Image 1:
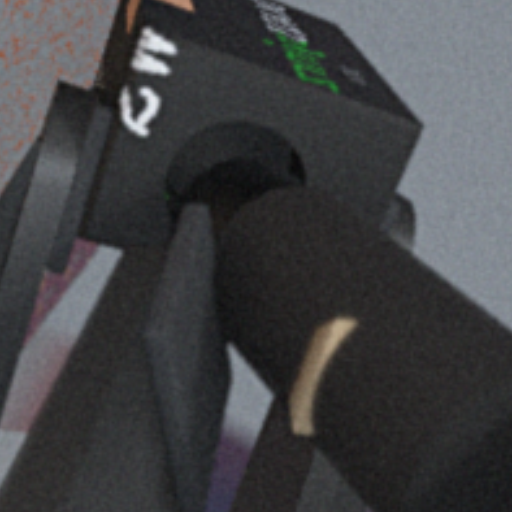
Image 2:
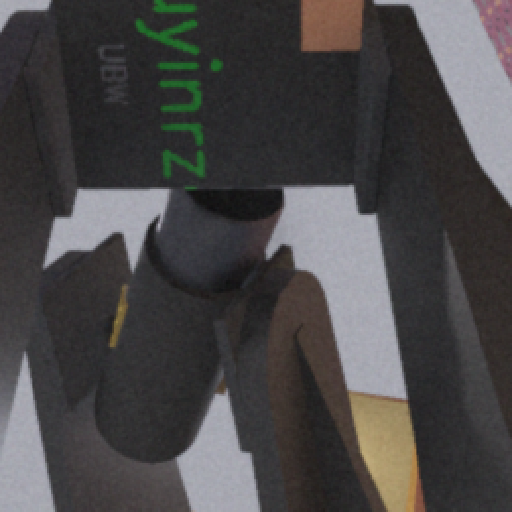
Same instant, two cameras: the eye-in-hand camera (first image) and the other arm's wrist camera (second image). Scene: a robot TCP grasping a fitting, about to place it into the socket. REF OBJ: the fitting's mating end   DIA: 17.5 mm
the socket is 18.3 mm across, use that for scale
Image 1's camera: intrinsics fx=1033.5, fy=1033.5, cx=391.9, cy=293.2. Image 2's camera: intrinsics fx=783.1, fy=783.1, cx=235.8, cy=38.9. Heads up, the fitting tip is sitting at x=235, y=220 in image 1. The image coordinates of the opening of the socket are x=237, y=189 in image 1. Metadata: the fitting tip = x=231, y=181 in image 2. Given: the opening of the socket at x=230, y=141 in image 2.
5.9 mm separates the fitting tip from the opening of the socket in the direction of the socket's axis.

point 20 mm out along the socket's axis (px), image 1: x=255, y=253
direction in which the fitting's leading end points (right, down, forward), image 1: [-0.51, -0.44, 0.74]
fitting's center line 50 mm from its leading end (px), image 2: x=156, y=388
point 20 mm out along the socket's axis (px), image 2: x=233, y=246
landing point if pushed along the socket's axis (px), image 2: x=230, y=148
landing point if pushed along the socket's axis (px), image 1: x=230, y=203
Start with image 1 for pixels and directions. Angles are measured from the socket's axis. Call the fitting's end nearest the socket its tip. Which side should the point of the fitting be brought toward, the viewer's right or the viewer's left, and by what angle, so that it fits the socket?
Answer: The viewer's right, 17°
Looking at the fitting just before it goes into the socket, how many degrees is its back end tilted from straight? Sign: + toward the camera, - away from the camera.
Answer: -6°
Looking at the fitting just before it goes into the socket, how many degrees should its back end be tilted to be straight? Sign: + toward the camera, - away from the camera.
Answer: +6°
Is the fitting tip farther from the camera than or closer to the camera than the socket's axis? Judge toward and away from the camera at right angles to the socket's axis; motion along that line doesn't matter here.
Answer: farther
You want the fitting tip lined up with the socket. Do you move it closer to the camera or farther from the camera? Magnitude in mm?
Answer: closer, 1.6 mm
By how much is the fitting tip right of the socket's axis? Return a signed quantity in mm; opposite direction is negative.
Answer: -1.3
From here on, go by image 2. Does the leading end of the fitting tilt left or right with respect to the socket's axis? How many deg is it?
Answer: right, 17°
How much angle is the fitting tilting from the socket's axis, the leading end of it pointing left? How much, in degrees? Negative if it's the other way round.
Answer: -17
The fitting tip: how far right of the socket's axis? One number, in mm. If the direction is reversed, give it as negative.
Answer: +0.1
